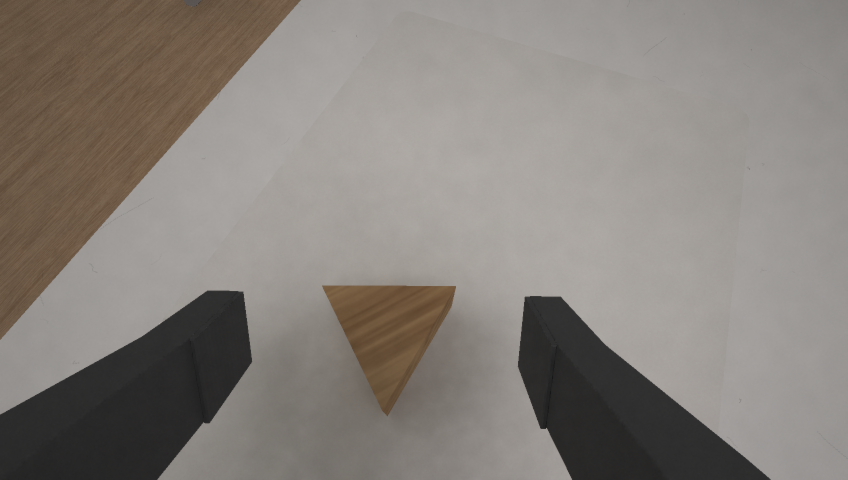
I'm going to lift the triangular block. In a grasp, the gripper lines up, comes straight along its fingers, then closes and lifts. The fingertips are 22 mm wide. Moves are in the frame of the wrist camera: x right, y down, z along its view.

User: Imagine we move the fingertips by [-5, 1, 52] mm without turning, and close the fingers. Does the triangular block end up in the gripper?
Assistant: No.

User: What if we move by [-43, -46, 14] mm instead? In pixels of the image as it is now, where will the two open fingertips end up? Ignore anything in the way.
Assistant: [126, 168] and [369, 172]

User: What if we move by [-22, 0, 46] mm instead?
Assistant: [243, 301] and [436, 305]
